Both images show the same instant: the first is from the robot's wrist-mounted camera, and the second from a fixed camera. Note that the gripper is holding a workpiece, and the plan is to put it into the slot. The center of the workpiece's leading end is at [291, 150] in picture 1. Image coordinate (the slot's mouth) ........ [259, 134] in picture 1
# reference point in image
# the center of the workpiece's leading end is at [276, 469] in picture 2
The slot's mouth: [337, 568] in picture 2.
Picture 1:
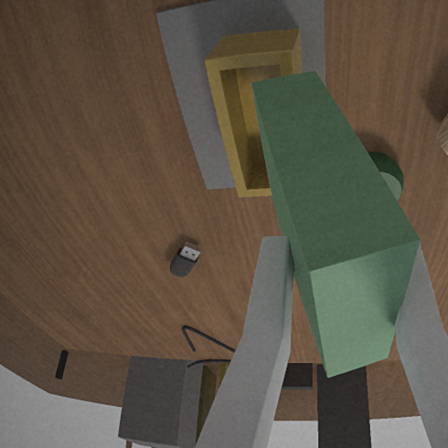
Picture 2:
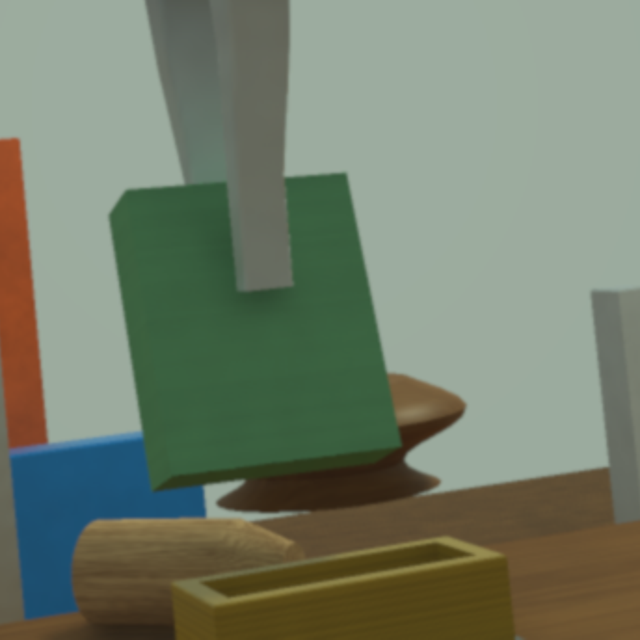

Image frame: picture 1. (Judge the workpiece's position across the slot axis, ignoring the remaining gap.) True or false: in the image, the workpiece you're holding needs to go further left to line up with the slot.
True
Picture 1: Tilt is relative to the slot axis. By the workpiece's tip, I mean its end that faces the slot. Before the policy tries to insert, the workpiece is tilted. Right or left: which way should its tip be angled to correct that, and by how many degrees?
Right, 17 degrees
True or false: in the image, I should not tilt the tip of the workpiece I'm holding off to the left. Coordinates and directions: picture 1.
True
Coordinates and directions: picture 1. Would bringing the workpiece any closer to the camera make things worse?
Yes
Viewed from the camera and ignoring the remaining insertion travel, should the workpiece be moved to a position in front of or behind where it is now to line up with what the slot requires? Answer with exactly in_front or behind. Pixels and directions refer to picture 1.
behind
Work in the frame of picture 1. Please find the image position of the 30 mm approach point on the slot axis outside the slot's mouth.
[246, 182]
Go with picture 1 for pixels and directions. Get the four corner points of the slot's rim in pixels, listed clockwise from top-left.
[219, 70], [279, 64], [293, 187], [246, 189]
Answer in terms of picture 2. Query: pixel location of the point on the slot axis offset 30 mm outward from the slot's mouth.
[324, 437]
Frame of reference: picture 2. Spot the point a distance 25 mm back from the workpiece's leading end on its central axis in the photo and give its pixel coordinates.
[258, 366]
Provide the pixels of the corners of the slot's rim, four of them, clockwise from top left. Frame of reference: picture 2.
[197, 582], [436, 541], [477, 555], [228, 598]
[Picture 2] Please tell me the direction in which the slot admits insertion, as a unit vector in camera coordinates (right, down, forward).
[0.10, 0.99, -0.05]
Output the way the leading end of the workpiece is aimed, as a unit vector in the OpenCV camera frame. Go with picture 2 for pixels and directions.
[0.17, 0.93, -0.33]
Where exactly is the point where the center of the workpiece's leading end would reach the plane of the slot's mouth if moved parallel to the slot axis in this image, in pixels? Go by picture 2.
[286, 563]
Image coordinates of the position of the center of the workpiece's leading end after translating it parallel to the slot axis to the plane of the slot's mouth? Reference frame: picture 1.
[296, 117]
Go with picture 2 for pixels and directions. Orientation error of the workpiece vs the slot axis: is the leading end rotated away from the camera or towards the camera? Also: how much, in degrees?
towards, 17°
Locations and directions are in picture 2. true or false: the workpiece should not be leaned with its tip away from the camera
false
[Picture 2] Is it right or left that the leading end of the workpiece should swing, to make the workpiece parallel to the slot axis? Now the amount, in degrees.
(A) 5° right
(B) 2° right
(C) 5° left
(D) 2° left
C
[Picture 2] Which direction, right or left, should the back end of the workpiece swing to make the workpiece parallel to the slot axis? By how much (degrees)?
right, 5°
